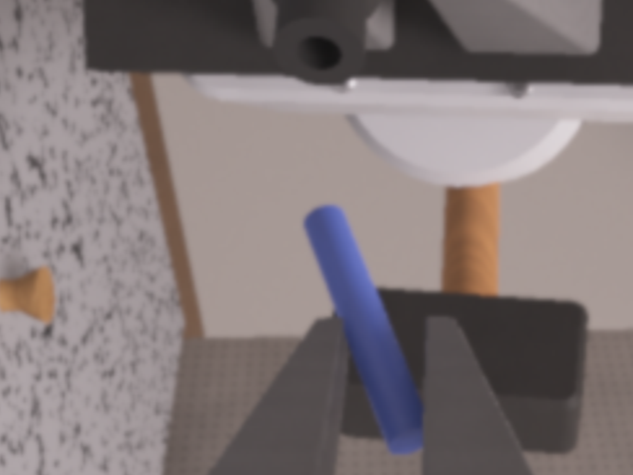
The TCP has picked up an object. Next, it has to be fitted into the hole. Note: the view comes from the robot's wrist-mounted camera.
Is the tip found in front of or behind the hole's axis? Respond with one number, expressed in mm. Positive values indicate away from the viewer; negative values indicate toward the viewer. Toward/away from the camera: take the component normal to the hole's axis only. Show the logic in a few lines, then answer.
Tip at (323, 220), hole at (319, 53)
Gap along the axis ≈ 16.0 mm
Pushed straight in, it lands at (331, 99)
Its miss has a component of 44.1 px away from the viewer
Scale that way ≈ 6.82 px/mm
Offset = 44.1 / 6.82 = 6.5 mm
So: 6.5
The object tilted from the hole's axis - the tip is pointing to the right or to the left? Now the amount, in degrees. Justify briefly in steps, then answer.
Tip at (323, 220)
20 mm back along its center line: (386, 378)
If it were straight, that would be at (312, 397)
The difference has a component of 71.9 px to the right
At about 10.91 px/mm, that's 71.9 / 10.91 = 6.6 mm
Its rear end leans asin(6.6 / 20) = 19° that way, so its tip points to the left
So: left, 19°
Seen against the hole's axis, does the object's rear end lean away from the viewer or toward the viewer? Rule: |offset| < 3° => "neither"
toward
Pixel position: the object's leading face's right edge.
(344, 217)
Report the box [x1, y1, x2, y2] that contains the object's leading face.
[302, 204, 344, 235]
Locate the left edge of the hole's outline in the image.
(296, 50)
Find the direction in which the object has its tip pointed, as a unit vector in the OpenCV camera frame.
[-0.36, -0.81, 0.46]
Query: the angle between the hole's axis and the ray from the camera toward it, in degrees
45°
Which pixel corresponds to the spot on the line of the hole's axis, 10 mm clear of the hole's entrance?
(313, 129)
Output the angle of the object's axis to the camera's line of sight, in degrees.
50°
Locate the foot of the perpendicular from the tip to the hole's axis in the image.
(310, 178)
